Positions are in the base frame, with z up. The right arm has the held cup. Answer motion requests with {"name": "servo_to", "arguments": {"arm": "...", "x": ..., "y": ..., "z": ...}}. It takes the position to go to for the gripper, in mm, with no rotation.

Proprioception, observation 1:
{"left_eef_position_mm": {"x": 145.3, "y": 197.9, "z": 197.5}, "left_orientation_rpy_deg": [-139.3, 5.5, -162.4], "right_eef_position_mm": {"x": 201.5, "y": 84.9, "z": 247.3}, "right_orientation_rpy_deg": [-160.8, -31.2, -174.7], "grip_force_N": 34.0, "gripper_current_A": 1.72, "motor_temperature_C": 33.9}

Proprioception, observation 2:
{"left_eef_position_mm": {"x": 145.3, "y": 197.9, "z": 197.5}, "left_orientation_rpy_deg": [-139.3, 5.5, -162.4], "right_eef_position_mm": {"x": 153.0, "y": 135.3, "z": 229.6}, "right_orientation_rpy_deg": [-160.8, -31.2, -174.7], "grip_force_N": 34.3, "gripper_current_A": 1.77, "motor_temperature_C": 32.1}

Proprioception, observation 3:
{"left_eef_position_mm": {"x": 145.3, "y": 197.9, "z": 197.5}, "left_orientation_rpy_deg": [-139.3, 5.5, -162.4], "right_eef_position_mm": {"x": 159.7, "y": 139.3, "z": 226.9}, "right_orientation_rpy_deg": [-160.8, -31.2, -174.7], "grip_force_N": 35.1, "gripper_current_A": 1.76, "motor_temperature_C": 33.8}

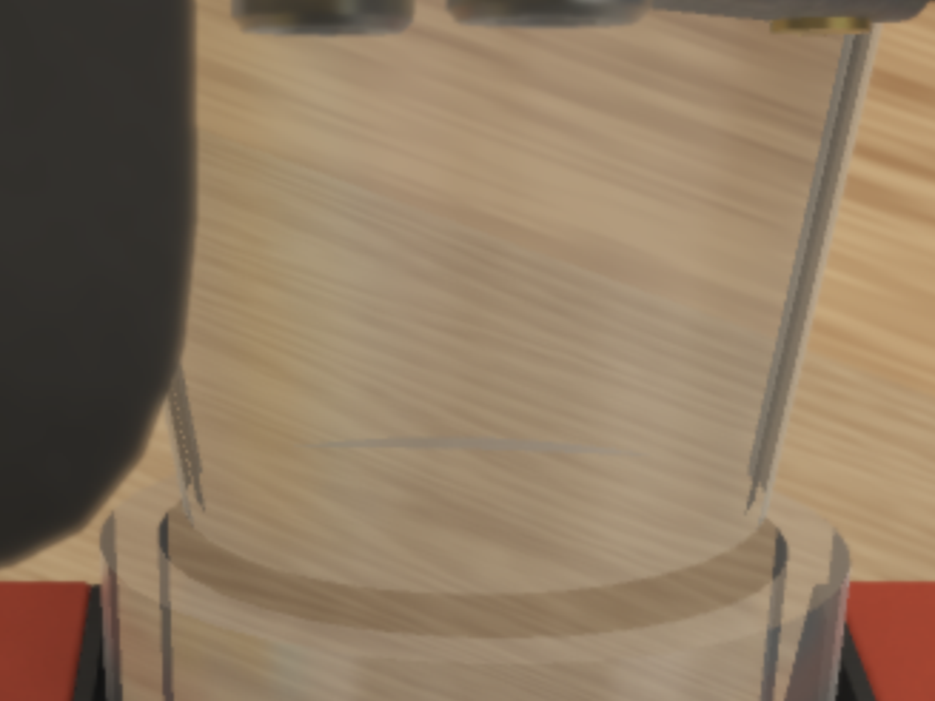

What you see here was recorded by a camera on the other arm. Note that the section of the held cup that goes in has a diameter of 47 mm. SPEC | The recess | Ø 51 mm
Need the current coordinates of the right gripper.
{"x": 159.7, "y": 139.3, "z": 226.9}
